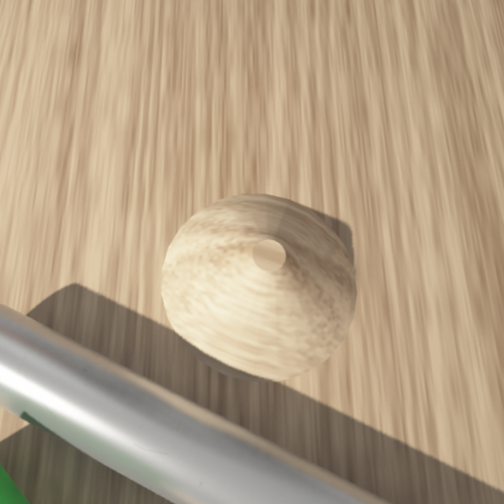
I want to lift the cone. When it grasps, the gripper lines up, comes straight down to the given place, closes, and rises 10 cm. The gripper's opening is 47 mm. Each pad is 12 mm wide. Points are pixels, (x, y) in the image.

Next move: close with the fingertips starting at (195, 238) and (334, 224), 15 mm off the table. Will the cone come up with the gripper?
No.
